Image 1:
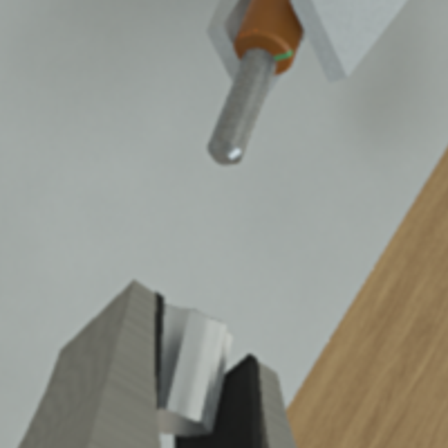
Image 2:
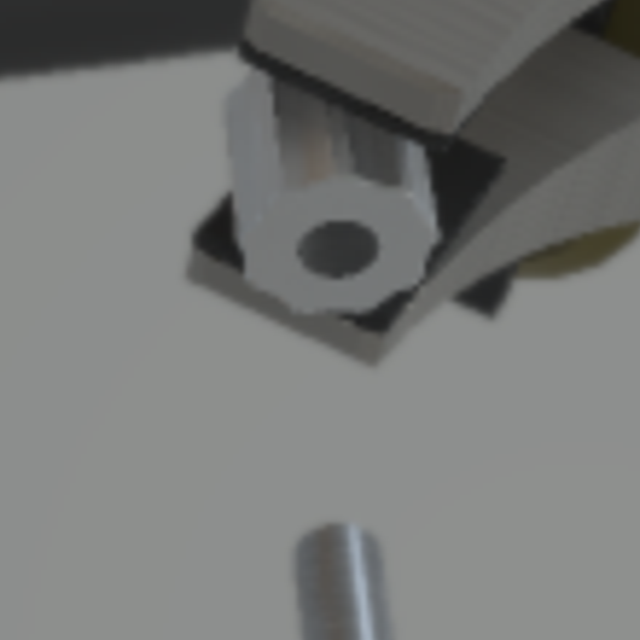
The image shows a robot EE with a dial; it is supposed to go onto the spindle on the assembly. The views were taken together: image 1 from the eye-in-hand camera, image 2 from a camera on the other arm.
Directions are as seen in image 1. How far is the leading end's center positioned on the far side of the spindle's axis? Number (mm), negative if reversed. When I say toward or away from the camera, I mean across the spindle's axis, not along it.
-1

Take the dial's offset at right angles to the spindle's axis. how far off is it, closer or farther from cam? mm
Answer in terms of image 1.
closer, 1 mm

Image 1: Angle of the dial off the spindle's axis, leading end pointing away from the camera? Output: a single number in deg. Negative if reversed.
-6.8

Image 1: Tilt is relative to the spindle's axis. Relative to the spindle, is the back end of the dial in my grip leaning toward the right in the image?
Yes

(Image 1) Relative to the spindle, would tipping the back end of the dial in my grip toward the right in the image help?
No
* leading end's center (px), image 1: (181, 323)
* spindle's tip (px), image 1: (221, 159)
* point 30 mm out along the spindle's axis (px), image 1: (161, 313)
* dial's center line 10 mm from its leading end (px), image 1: (165, 386)
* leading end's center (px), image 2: (338, 249)
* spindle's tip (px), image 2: (335, 542)
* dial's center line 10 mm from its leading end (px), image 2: (326, 157)
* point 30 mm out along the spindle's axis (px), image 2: (302, 276)
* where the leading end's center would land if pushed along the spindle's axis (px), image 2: (377, 521)
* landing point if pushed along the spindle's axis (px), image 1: (241, 162)

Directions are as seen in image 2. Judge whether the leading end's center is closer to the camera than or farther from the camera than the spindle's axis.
closer
